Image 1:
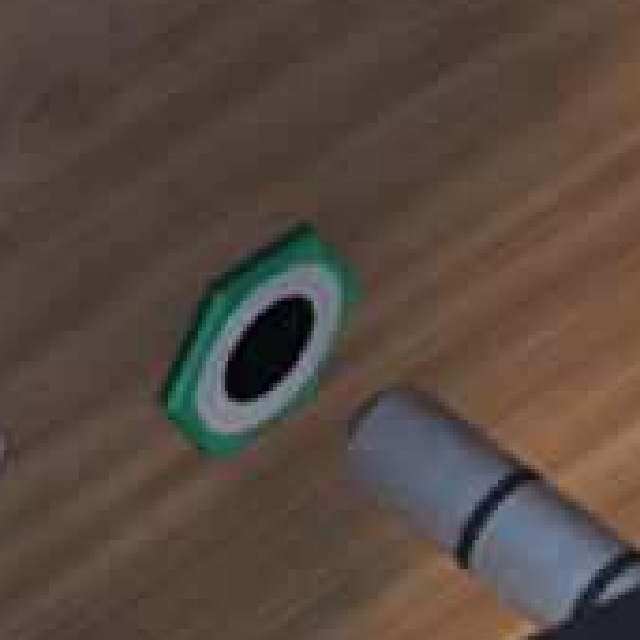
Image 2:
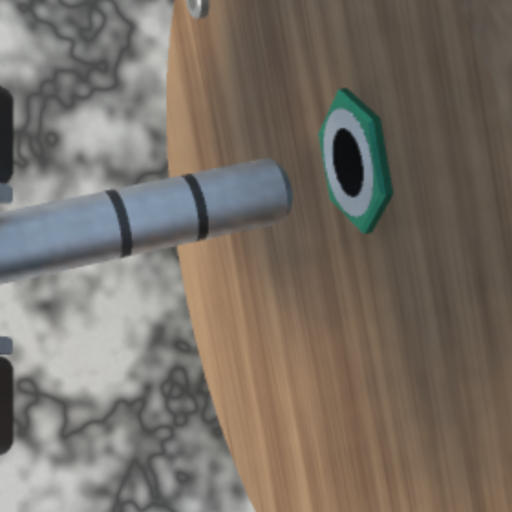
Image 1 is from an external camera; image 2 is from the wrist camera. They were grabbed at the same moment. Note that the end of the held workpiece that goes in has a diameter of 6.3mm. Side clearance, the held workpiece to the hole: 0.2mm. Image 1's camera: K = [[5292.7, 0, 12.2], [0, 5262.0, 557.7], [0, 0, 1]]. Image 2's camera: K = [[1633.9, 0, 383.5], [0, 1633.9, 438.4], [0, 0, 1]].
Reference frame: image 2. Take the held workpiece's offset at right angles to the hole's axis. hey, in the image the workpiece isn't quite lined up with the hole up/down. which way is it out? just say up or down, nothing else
down
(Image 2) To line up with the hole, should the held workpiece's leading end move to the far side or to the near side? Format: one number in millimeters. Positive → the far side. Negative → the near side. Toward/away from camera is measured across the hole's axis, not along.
-1.7
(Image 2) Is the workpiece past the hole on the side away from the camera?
Yes
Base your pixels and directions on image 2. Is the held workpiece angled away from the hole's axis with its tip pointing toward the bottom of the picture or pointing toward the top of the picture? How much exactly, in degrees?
Up, 1.5 degrees
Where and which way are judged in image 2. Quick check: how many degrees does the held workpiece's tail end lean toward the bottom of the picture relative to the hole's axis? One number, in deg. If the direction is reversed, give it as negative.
1.5
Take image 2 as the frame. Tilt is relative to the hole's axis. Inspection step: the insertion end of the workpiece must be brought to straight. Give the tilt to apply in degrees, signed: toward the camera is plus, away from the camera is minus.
-2.8°
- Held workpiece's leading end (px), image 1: [371, 424]
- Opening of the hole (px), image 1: [268, 348]
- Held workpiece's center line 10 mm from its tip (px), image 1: [511, 529]
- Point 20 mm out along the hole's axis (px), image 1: [543, 551]
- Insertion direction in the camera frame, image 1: [-0.67, -0.54, 0.51]
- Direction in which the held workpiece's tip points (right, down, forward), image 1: [-0.69, -0.56, 0.46]
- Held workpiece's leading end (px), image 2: [283, 188]
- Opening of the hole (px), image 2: [348, 162]
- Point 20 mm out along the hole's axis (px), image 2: [155, 197]
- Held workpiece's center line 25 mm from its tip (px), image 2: [31, 241]
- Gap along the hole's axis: 6.5 mm
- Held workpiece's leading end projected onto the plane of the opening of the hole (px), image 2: [343, 177]
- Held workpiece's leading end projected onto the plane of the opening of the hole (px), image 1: [285, 360]
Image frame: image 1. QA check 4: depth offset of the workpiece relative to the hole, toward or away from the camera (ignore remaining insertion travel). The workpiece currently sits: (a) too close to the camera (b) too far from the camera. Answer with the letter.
b
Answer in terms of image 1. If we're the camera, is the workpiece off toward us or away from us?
away from us
